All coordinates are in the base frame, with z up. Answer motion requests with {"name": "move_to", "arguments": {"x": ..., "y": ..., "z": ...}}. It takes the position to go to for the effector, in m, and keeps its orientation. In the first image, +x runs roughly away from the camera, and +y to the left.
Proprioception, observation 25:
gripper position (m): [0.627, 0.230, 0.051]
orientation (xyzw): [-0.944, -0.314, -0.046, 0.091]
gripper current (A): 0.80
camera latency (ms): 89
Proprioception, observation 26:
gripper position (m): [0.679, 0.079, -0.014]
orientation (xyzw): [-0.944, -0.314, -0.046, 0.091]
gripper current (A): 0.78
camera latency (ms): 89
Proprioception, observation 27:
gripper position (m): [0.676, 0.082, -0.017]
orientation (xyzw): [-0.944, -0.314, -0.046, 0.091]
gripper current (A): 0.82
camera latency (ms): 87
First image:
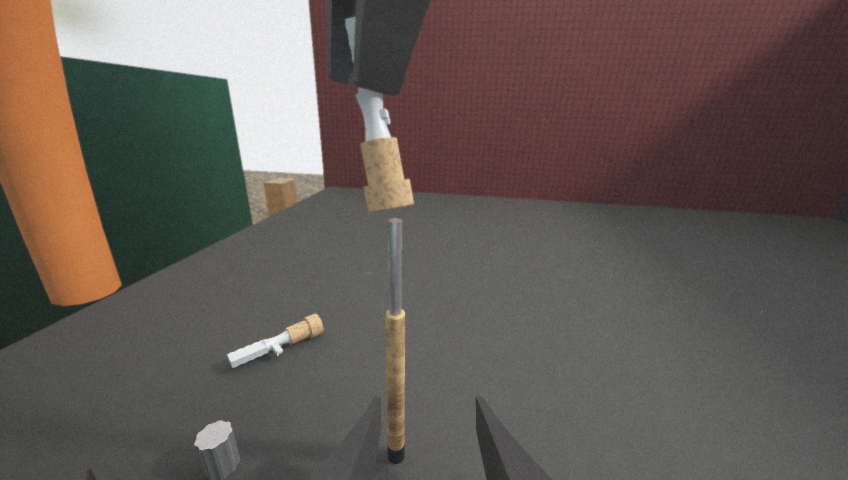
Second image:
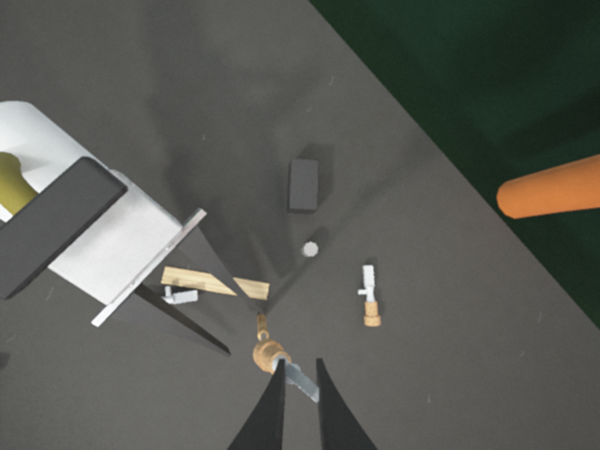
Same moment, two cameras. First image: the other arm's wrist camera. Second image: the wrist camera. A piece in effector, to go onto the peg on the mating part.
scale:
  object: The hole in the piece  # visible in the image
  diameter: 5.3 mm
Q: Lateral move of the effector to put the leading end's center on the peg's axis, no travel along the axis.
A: {"name": "move_to", "arguments": {"x": 0.676, "y": 0.081, "z": -0.017}}

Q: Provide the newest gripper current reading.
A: 0.82 A

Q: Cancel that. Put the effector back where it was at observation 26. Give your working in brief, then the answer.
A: Now at [0.676, 0.082, -0.017]
Move by [0.003, -0.003, 0.003]
x: 0.676 + 0.003 = 0.679
y: 0.082 - 0.003 = 0.079
z: -0.017 + 0.003 = -0.014
Answer: {"name": "move_to", "arguments": {"x": 0.679, "y": 0.079, "z": -0.014}}

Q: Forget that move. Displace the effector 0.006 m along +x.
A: {"name": "move_to", "arguments": {"x": 0.682, "y": 0.082, "z": -0.017}}
